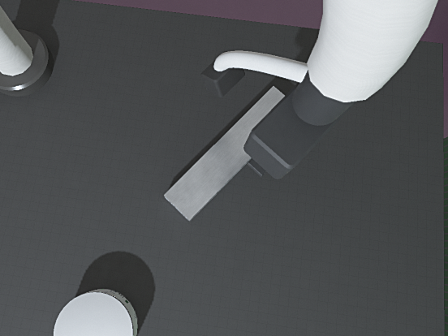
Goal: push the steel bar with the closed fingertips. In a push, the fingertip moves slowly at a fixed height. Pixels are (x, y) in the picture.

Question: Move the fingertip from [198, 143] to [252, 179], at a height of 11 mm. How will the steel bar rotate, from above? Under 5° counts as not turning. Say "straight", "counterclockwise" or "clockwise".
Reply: counterclockwise
